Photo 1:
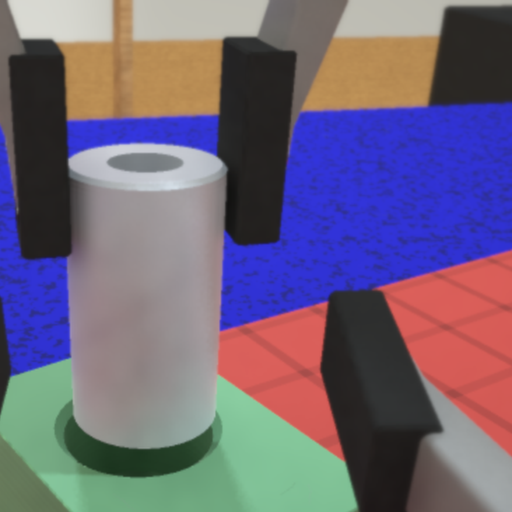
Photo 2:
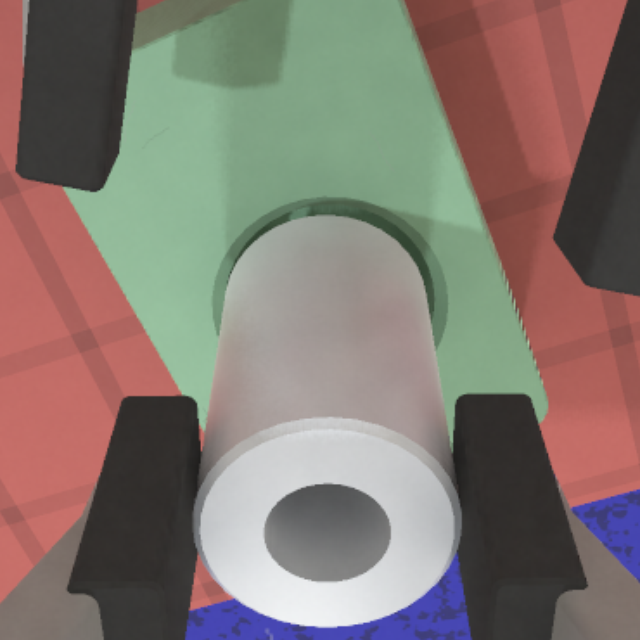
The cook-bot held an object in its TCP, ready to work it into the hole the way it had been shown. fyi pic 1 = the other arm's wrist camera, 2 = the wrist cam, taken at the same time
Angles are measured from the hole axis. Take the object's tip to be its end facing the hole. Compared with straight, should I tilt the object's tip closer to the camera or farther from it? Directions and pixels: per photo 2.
Farther from the camera.

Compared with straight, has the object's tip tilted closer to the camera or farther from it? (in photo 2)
Closer to the camera.

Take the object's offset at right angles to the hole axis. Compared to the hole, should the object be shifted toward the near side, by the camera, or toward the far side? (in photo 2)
Toward the far side, 3 mm.

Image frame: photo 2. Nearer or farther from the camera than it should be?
nearer

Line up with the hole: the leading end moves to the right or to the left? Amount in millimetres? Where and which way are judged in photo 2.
1 mm right

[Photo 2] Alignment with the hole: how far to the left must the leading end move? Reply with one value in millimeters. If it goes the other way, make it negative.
-1
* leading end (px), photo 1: [144, 408]
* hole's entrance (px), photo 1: [138, 424]
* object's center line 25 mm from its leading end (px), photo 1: [145, 303]
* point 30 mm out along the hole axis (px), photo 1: [139, 304]
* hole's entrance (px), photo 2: [330, 310]
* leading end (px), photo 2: [325, 309]
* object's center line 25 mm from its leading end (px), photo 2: [326, 397]
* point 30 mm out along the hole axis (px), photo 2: [331, 406]
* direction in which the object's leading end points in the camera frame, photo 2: [-0.01, -0.58, 0.81]
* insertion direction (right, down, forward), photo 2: [-0.01, -0.55, 0.84]
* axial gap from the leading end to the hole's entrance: 6 mm
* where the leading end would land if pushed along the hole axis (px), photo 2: [325, 292]
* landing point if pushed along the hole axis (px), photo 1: [144, 432]

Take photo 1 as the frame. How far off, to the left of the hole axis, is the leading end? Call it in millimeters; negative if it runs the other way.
-1

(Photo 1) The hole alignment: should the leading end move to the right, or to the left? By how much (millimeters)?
1 mm left
